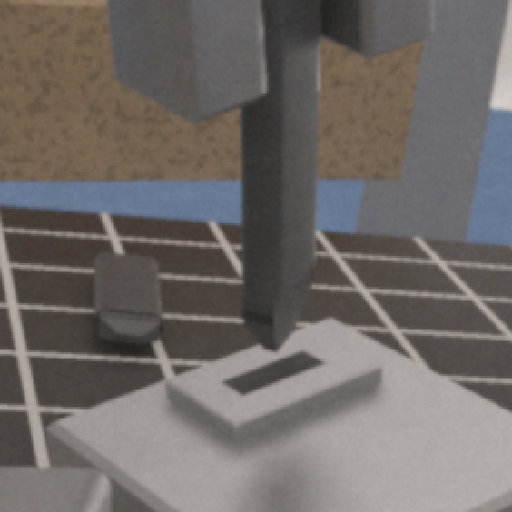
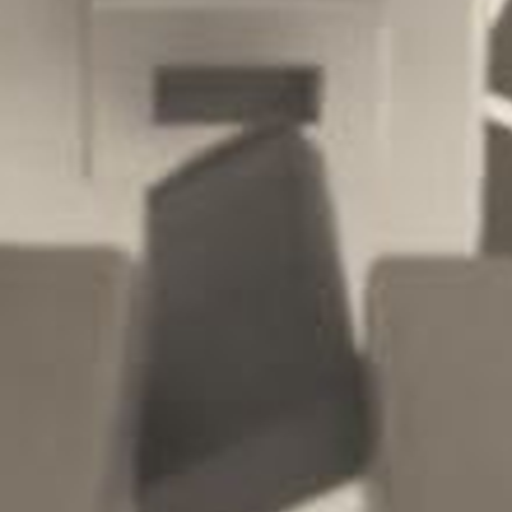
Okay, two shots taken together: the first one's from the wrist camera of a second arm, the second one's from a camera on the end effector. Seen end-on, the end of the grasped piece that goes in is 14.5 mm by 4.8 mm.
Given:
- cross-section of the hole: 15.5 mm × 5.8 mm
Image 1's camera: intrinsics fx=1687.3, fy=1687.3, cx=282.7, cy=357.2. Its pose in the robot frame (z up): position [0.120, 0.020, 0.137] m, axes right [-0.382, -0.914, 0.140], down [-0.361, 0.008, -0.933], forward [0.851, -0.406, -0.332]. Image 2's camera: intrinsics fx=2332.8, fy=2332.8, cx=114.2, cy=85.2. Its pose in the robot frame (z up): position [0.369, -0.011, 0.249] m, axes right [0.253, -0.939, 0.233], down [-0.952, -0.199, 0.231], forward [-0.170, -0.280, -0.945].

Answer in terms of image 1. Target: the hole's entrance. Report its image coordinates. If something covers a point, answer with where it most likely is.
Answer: [273, 372]
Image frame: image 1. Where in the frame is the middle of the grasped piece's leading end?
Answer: [278, 340]
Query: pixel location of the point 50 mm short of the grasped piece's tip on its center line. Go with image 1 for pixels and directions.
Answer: [281, 17]
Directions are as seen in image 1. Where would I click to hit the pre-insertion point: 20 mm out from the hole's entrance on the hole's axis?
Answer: [268, 249]
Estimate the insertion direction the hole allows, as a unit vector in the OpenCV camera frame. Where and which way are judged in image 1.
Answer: [0.04, 0.89, 0.46]
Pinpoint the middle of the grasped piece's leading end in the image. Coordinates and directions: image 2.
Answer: [230, 147]
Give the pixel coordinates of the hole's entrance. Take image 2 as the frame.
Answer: [237, 95]
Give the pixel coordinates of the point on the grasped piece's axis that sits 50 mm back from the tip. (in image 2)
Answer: [249, 418]
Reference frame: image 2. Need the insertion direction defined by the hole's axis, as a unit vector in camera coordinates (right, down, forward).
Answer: [-0.01, -0.24, 0.97]
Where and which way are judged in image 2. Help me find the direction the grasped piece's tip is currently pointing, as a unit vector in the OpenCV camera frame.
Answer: [0.02, -0.35, 0.94]
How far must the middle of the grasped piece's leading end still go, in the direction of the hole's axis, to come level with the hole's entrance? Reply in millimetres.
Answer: 6.8 mm
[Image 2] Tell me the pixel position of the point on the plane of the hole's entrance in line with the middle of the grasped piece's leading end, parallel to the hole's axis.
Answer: [226, 127]
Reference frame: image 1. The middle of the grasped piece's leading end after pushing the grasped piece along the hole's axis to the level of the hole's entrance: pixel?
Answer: [280, 381]
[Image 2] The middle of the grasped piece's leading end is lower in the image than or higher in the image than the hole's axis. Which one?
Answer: lower
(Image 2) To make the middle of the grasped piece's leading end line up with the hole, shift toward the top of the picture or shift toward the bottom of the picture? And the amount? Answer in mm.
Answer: up, 3.0 mm
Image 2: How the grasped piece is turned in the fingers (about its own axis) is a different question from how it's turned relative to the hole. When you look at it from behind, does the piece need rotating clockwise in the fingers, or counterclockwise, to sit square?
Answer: clockwise
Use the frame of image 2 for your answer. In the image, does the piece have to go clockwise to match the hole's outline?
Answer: Yes.
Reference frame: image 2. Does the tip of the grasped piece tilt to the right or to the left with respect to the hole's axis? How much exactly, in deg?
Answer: right, 2°
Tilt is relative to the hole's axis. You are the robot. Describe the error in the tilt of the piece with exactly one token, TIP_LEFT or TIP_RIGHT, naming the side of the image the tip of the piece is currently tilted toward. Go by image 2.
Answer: TIP_RIGHT
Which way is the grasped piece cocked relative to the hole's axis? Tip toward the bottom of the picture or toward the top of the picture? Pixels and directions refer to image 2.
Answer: up
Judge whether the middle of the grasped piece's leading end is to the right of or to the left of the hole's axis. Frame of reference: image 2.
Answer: left
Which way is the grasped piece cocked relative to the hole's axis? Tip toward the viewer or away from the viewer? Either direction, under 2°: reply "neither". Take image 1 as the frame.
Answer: away
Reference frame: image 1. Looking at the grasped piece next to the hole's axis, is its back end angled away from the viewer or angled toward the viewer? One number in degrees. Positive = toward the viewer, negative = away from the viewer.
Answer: 6
